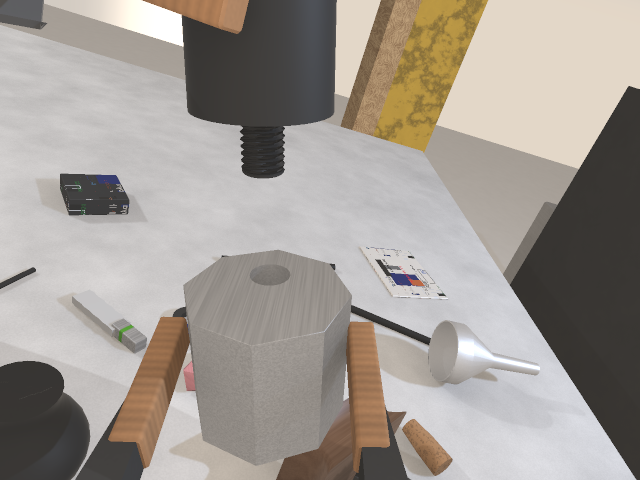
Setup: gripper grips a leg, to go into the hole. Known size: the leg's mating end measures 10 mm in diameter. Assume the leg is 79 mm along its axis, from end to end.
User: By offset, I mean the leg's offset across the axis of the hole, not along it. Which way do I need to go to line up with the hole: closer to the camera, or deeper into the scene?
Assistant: Deeper into the scene.

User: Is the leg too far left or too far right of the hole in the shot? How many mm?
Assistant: Left, 1 mm
